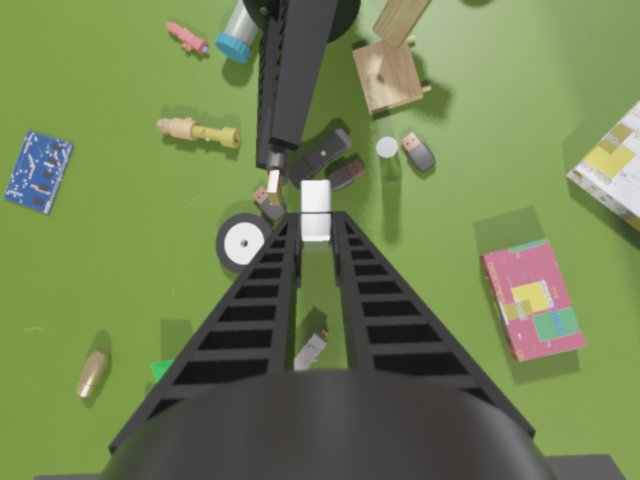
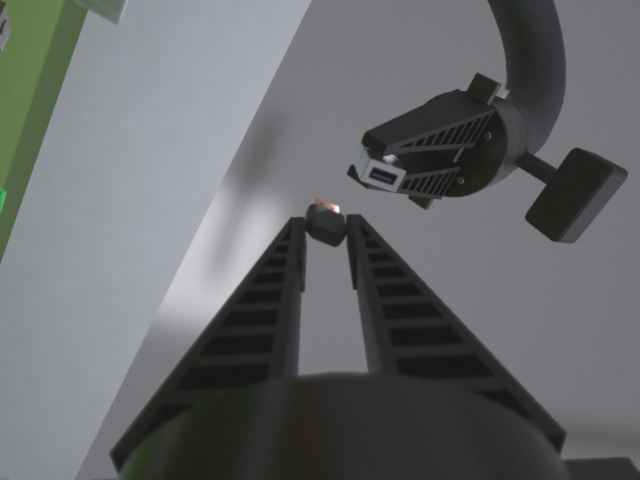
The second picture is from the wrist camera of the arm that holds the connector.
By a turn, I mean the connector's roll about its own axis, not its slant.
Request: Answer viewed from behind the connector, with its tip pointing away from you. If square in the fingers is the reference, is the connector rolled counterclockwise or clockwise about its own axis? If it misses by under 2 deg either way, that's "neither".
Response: clockwise

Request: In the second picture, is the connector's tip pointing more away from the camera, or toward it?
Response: away

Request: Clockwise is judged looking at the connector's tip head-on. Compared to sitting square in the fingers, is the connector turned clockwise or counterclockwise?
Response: counterclockwise

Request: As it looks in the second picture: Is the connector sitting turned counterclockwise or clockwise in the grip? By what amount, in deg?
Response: 27 deg clockwise

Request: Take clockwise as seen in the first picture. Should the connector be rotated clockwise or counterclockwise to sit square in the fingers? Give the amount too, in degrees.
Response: 27 deg clockwise
